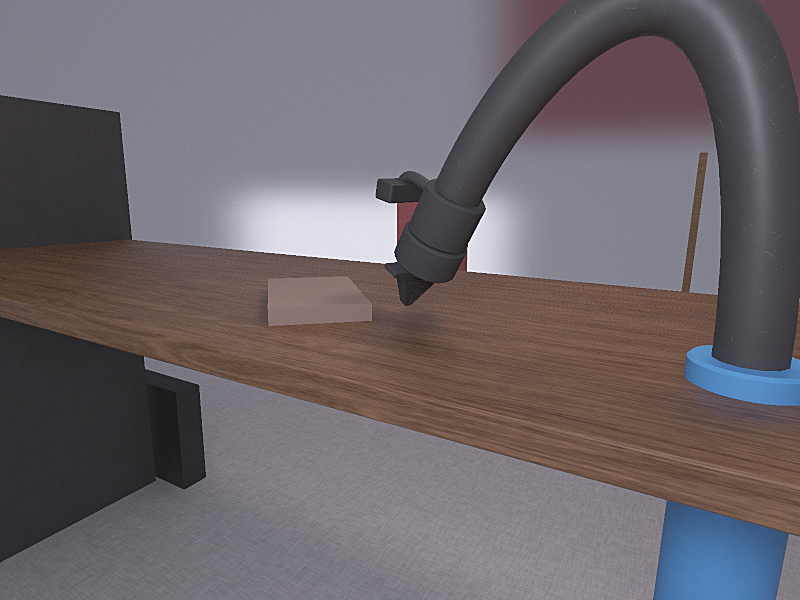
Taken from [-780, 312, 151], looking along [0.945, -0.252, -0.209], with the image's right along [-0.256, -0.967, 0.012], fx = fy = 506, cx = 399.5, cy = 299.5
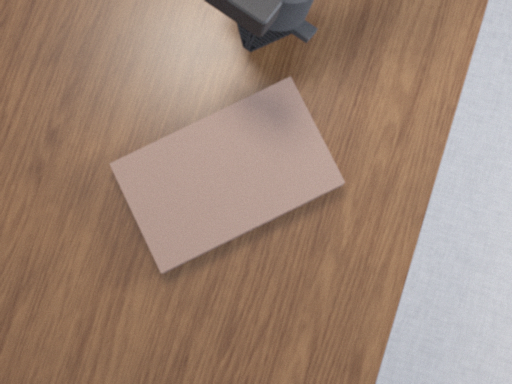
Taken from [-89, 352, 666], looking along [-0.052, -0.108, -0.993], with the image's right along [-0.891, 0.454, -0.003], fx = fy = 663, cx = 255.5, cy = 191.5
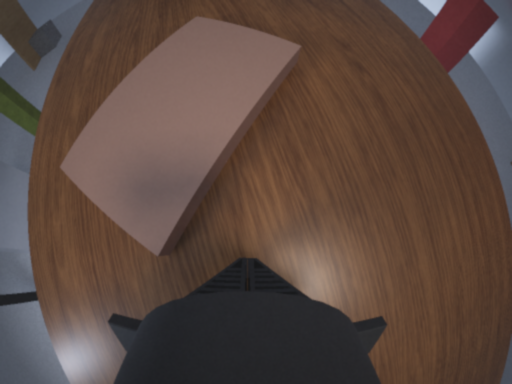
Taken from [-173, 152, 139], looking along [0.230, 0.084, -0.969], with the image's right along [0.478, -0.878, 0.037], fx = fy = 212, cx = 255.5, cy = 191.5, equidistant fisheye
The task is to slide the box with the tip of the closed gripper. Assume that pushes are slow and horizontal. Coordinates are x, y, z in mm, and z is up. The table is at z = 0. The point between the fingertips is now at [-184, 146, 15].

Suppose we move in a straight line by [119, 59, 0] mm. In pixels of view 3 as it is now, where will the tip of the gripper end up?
[256, 80]

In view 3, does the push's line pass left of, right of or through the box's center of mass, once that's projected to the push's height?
Right of it

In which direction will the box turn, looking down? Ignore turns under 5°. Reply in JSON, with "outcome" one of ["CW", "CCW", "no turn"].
{"outcome": "CCW"}

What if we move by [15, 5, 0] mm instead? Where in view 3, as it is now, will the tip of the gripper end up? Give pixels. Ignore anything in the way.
[253, 240]

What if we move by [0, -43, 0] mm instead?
[310, 296]

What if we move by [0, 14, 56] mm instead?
[208, 261]

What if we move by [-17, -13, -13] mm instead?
[253, 295]

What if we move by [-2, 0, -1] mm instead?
[246, 267]
